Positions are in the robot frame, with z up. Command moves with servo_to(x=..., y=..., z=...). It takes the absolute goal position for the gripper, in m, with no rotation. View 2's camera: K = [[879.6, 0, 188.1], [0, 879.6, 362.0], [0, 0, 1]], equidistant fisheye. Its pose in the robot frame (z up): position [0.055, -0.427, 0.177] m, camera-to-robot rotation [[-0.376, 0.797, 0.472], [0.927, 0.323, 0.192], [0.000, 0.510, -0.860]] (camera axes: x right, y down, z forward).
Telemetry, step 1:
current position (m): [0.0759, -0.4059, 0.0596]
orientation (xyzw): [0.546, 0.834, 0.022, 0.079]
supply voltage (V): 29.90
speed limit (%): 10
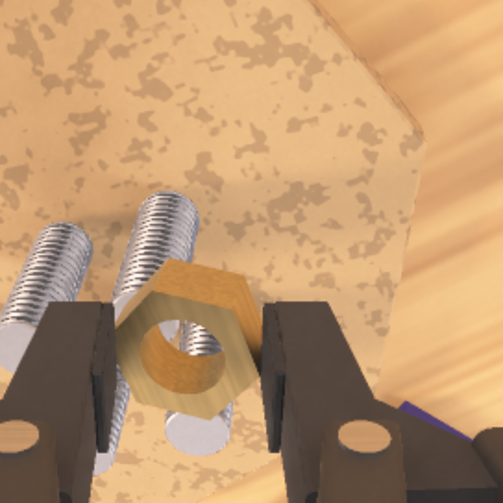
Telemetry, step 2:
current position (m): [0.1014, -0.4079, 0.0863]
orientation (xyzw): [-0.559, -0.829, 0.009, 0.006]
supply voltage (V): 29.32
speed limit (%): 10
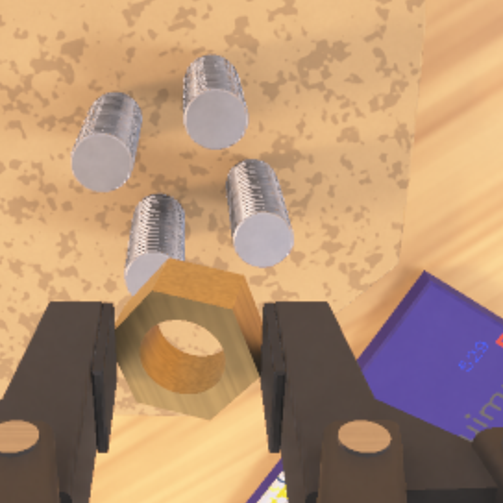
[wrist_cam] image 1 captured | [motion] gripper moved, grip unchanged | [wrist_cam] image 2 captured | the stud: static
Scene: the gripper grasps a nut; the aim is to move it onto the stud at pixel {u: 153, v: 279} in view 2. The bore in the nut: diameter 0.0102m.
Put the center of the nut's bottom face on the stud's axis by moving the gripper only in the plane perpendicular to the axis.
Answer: servo_to(x=0.1129, y=-0.4104, z=0.0863)
